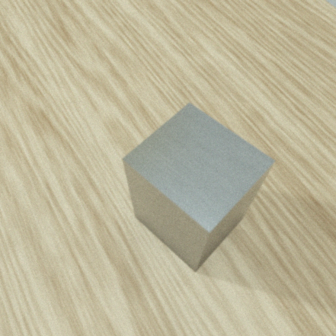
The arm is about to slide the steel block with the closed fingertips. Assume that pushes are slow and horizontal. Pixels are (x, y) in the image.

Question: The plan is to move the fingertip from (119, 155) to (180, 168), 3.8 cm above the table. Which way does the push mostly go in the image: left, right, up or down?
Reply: right

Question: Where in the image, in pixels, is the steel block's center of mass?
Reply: (192, 194)

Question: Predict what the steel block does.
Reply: It slides, and turns clockwise by about 15° (seen from above).
